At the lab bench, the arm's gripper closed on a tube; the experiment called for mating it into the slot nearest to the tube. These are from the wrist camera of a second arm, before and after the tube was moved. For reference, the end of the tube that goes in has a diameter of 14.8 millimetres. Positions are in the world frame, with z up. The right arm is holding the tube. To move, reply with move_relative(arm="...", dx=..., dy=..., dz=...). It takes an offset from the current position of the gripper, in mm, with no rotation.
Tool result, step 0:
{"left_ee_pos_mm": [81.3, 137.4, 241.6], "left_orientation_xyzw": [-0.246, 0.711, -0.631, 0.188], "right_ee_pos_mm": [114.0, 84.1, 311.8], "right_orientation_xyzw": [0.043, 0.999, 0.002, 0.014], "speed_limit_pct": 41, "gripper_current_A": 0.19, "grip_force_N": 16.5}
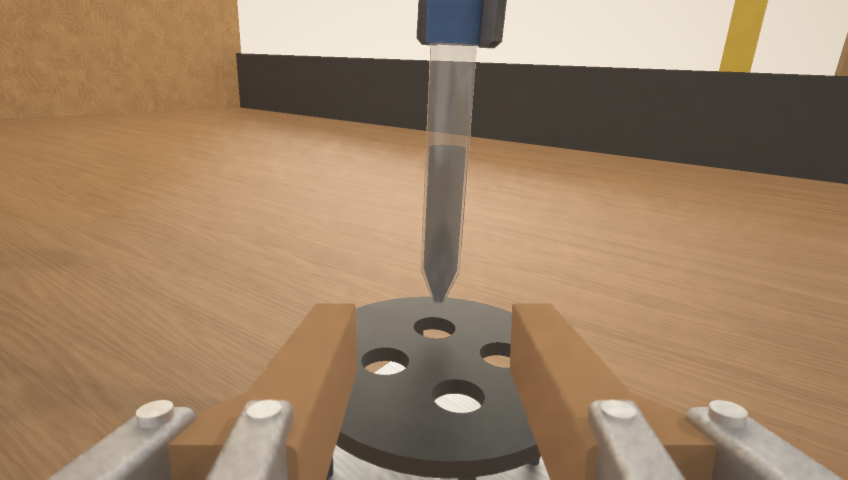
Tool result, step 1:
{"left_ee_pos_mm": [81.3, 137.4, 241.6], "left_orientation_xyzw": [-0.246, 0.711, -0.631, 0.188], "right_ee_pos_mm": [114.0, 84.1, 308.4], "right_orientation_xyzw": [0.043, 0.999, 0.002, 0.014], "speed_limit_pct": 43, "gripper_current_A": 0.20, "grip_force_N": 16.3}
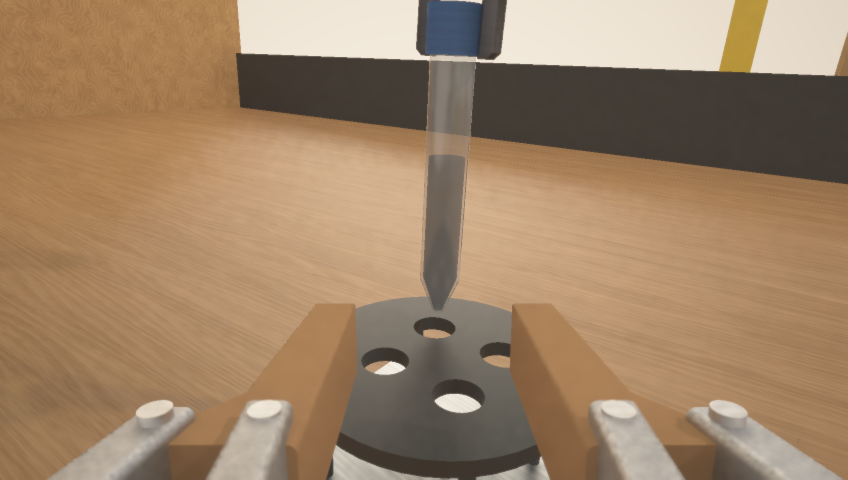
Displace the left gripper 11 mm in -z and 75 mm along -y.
move_relative(arm="left", dx=0.0, dy=-75.0, dz=-11.0)
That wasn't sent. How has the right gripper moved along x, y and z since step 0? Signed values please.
[0.0, 0.0, -3.4]
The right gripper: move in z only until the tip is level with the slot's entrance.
move_relative(arm="right", dx=0.0, dy=0.0, dz=-5.5)
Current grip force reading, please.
16.3 N
